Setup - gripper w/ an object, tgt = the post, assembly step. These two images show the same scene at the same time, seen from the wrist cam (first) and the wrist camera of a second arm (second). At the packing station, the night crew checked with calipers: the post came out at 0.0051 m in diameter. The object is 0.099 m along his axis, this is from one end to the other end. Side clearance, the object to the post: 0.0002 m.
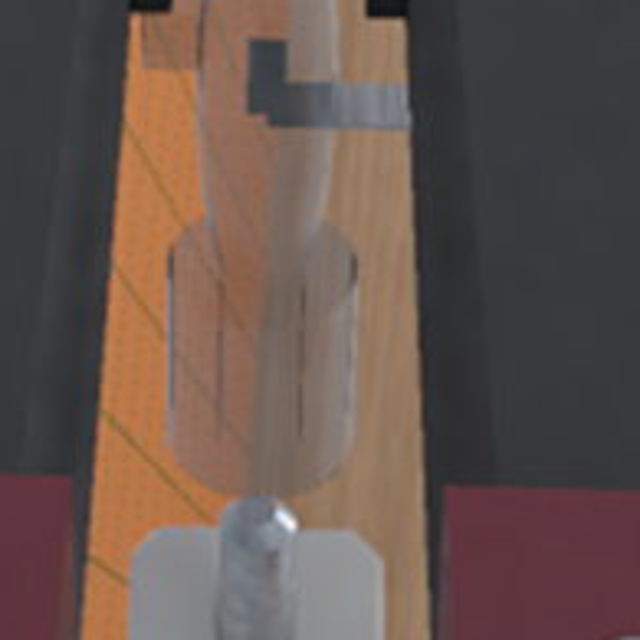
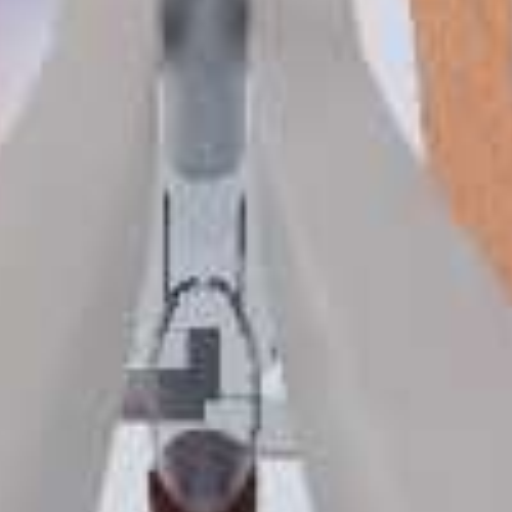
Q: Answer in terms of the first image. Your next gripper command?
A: It's lined up and straight, so slide it straight on.
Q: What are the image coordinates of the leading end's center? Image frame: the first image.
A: [259, 434]
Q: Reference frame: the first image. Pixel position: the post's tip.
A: [257, 510]
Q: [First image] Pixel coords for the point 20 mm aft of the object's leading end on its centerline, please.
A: [264, 193]
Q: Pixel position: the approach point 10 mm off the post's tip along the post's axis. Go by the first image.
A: [259, 396]
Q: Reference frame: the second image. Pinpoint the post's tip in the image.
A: [204, 156]
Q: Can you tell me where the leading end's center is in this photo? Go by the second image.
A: [204, 208]
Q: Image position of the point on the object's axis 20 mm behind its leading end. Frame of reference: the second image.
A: [204, 350]
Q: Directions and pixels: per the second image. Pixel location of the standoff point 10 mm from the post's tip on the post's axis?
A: [204, 235]
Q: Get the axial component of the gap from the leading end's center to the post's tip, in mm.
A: 6.6
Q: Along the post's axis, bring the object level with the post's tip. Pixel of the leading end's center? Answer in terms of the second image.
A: [204, 155]
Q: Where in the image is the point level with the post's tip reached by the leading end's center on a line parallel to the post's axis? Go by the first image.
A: [257, 509]
